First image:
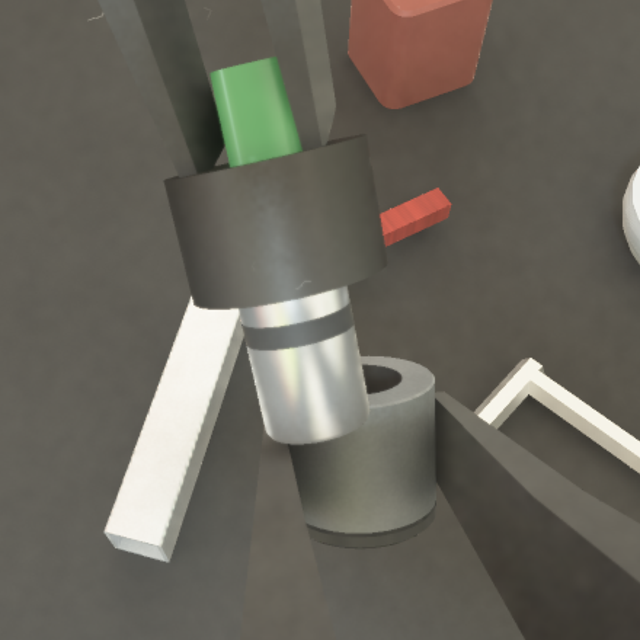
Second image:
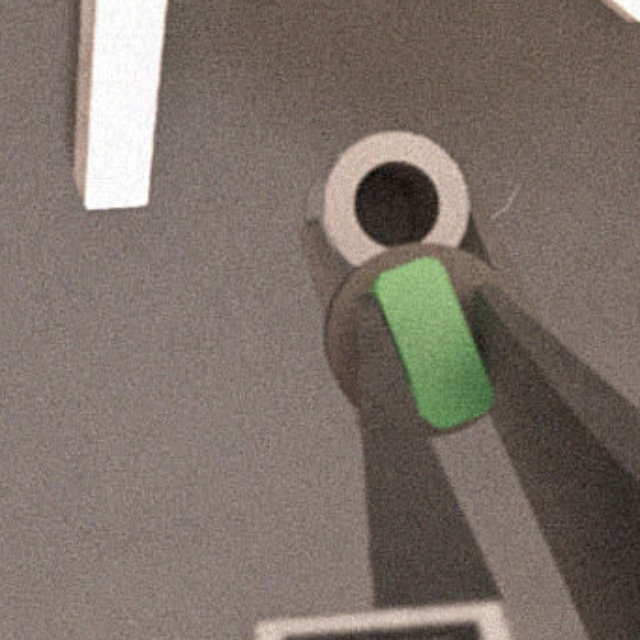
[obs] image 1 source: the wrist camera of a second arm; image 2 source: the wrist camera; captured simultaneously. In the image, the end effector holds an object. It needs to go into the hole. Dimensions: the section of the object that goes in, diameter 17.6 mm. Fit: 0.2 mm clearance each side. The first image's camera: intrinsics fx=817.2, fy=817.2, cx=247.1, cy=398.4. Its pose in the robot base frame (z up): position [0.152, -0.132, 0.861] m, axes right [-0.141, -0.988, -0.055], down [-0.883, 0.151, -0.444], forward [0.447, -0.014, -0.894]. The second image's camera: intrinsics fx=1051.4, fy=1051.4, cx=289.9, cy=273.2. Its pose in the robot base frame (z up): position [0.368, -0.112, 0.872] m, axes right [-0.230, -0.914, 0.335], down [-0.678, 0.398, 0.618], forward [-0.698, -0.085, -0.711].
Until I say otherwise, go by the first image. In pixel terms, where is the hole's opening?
[355, 379]

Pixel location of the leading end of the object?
[318, 423]

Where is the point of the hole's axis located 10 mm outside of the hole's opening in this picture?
[352, 329]

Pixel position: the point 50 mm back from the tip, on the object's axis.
[254, 113]

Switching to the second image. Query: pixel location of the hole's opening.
[397, 204]

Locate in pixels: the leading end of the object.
[397, 332]

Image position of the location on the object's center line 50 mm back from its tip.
[429, 341]

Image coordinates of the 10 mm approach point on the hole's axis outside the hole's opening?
[408, 199]

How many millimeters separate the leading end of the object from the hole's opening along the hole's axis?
1.2 mm

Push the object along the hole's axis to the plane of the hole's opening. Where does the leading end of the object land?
[395, 332]

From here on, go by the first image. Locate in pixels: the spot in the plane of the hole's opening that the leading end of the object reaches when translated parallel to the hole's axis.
[318, 430]

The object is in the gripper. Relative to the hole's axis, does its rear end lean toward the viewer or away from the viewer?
Away

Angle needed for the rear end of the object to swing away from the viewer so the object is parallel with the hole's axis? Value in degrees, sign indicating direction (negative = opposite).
-2

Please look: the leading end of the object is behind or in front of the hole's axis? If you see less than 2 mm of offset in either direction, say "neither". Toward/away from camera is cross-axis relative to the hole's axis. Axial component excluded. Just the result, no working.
In front

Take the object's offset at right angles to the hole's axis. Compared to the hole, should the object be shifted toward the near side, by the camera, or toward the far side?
Toward the far side, 24.8 mm.

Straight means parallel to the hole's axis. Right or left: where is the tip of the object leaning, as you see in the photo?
right

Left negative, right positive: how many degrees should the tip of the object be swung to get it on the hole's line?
-7°
